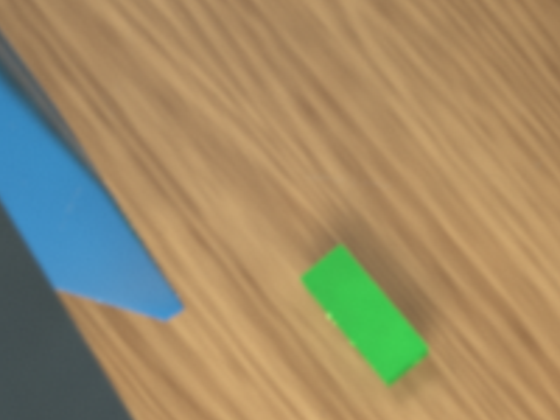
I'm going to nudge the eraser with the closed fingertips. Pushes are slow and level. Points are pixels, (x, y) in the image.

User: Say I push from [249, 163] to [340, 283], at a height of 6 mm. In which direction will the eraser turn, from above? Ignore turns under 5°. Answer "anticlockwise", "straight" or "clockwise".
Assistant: straight
